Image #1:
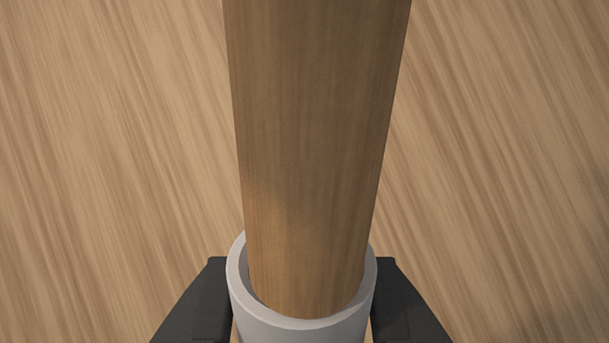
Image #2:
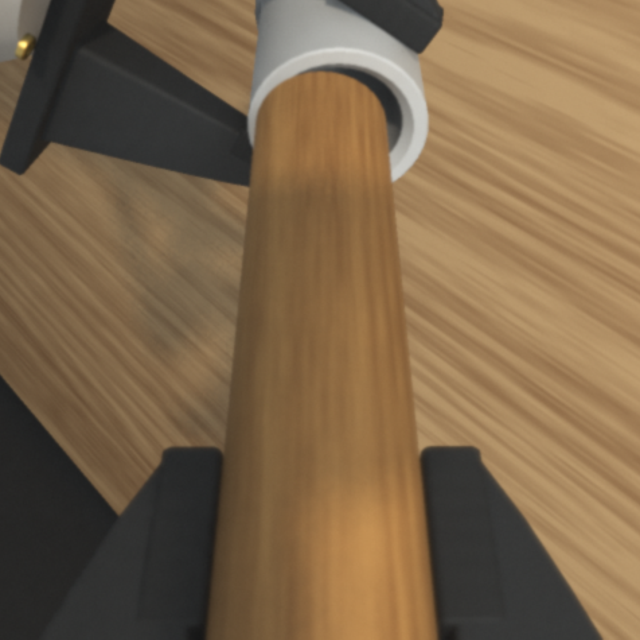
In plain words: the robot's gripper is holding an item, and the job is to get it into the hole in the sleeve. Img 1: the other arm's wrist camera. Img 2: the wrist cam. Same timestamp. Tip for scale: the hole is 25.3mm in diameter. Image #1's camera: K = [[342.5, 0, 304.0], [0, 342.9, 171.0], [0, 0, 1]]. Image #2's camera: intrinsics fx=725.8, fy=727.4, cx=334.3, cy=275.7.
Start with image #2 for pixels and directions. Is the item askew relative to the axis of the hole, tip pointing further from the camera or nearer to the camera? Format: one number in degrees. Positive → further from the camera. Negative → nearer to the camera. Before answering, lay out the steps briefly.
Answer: If it were straight, the item would be seen about 36° from end-on
It's seen about 37° from end-on
Its tail end leans 37 - 36 = 1° further from the camera, so its tip points nearer to the camera
Answer: -1
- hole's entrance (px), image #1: (301, 257)
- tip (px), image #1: (305, 268)
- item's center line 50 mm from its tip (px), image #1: (314, 33)
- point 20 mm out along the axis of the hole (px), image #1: (301, 190)
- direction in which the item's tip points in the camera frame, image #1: [-0.02, 0.83, 0.56]
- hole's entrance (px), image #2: (338, 131)
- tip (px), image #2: (321, 128)
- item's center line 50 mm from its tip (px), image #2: (321, 339)
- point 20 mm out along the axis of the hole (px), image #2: (339, 199)
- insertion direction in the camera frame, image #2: [-0.01, -0.73, 0.68]
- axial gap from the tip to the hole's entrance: 0.4 mm
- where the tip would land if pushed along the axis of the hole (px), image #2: (321, 127)
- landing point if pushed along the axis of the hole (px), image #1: (305, 269)
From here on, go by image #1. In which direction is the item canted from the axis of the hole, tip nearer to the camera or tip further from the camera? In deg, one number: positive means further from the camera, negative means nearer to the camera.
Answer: -1
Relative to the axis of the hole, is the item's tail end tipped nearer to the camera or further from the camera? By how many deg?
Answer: further, 1 degree
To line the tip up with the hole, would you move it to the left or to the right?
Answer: left
